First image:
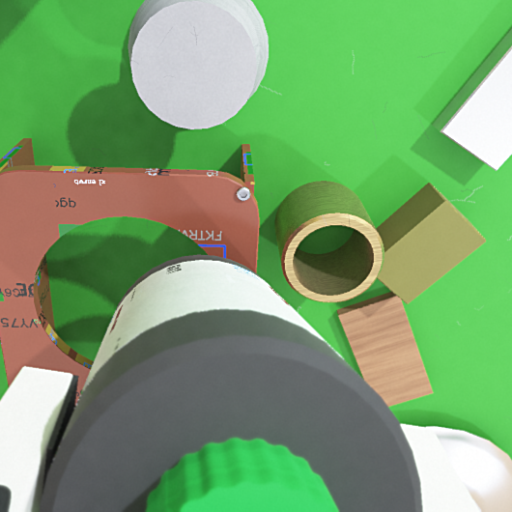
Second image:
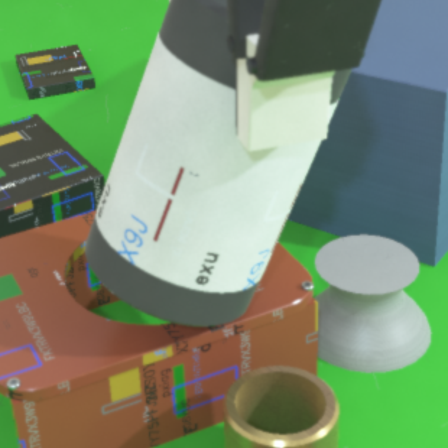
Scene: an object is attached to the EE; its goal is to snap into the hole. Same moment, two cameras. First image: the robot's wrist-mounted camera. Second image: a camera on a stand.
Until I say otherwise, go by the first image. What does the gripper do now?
Swing the object's tail end 22° farther from the camera, pivoting on its leading end. Shift the object 24.6 mm left. Then guide it straight in.
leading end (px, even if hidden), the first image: (199, 343)
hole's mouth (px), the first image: (130, 303)
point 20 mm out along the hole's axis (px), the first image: (120, 340)
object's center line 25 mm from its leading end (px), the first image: (204, 368)
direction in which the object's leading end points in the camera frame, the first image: [-0.10, -0.07, 0.99]
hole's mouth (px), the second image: (153, 267)
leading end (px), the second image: (165, 275)
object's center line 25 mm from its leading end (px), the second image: (190, 212)
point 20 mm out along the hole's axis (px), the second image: (149, 220)
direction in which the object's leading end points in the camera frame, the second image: [-0.29, 0.87, 0.40]
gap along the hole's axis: 13.7 mm
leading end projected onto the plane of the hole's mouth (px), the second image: (168, 308)
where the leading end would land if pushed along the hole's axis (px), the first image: (201, 318)
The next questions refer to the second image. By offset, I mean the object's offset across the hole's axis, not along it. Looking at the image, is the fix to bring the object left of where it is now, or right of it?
The fix is to bring it left.
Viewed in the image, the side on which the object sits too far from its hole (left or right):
Right
